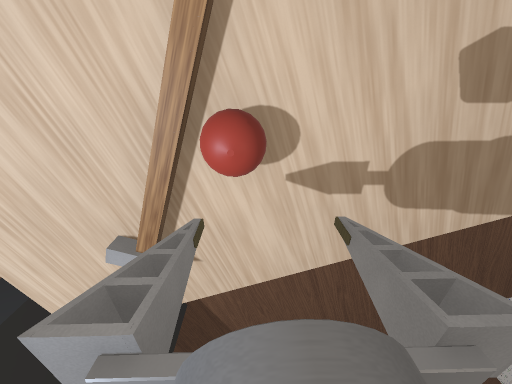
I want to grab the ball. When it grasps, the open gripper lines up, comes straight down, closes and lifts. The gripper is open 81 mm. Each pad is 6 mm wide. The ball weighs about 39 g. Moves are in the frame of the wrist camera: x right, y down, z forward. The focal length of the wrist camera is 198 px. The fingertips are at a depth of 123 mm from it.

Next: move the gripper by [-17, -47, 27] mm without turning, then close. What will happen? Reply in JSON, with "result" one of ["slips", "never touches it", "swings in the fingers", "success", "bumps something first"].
{"result": "success"}

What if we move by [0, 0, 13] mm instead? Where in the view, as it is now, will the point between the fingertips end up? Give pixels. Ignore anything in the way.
[268, 218]

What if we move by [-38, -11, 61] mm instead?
[223, 199]
